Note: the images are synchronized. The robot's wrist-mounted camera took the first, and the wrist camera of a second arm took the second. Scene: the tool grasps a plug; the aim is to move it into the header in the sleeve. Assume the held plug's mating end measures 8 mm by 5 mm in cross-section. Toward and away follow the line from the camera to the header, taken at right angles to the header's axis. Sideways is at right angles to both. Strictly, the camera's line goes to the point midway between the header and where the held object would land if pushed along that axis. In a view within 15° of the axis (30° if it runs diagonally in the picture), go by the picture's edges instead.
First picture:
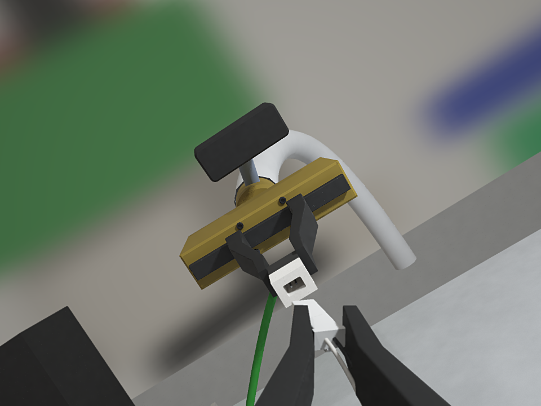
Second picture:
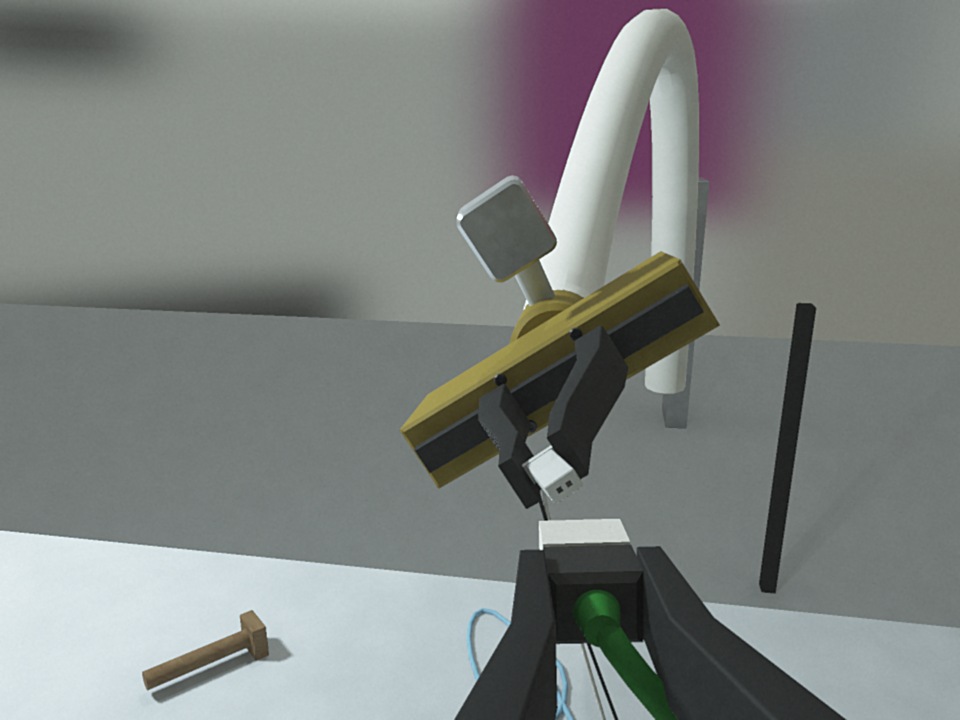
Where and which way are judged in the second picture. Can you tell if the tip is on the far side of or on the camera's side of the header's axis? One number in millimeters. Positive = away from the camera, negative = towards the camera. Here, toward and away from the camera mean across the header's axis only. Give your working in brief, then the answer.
The second picture: tip at (564, 486), header at (579, 550)
The first picture: tip at (302, 306), header at (294, 286)
Let g be the gap along the axis, d the offset away from the second picture's camera, and s the offset to the right in the second picture
s ≈ 0.4 mm
In the second picture it looks 14.3 mm out along the axis: 0.41 g - 0.91 d = 14.3
In the first picture it looks 7.3 mm out along the axis: 0.37 g + 0.93 d - 0.08 s = 7.3
Solving: g = 27.8 mm, d = -3.2 mm
So: -3.2
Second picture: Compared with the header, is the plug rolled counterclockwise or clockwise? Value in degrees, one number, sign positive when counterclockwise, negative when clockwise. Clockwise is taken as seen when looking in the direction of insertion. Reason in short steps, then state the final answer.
Across its tip, its midline runs from (549, 496) to (578, 477)
Matched to the header, that would run from (547, 488) to (581, 485)
So it's rolled about 31° clockwise
So: -31
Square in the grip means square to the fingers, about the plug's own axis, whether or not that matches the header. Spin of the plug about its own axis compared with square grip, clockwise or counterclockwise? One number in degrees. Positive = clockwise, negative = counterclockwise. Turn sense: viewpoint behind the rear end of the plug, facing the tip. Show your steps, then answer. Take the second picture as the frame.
Across its tip, its midline runs from (549, 496) to (578, 477)
Square in the fingers, that would run from (549, 496) to (578, 477)
So it's rolled about 0°
So: 0
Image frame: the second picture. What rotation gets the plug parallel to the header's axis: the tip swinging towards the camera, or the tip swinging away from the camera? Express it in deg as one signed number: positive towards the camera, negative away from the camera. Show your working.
Tip at (564, 486)
20 mm back along its center line: (546, 467)
If it were straight, that would be at (557, 461)
The difference has a component of 2.6 px away from the camera
At about 3.8 px/mm, that's 2.6 / 3.8 = 0.7 mm
Its rear end leans asin(0.7 / 20) = 2° that way, so its tip points towards the camera
So: -2
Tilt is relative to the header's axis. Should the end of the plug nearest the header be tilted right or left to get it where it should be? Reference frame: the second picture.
left
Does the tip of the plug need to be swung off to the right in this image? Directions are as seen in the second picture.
No.
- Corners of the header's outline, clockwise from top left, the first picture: (282, 286), (300, 275), (306, 286), (289, 297)
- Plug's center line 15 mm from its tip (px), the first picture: (318, 325)
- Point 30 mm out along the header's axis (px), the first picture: (307, 317)
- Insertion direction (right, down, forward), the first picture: [-0.08, -0.15, 0.99]
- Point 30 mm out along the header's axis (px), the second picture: (565, 497)
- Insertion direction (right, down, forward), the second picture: [-0.03, 0.15, -0.99]
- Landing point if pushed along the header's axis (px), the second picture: (577, 534)
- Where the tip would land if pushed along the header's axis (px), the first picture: (291, 279)
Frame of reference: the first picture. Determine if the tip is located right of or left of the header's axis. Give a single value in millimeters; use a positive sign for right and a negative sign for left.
-0.2
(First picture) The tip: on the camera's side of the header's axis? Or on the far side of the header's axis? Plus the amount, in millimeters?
3.2 mm to the camera's side
